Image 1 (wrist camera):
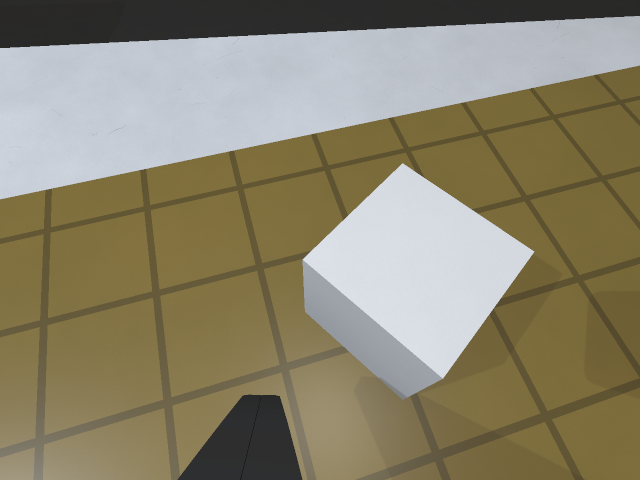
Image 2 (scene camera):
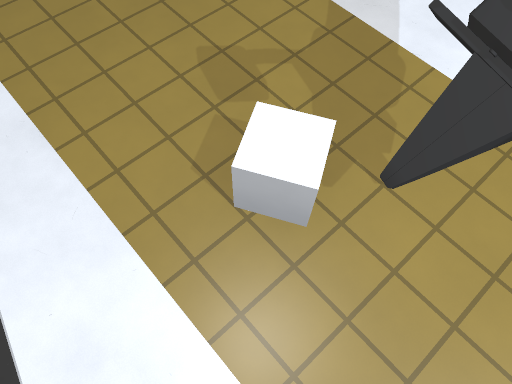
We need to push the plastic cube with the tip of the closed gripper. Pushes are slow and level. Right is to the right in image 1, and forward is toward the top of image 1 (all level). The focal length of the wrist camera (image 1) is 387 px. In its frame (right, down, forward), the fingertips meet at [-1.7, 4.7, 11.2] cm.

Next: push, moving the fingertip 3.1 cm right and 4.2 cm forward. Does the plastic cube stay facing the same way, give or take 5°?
No
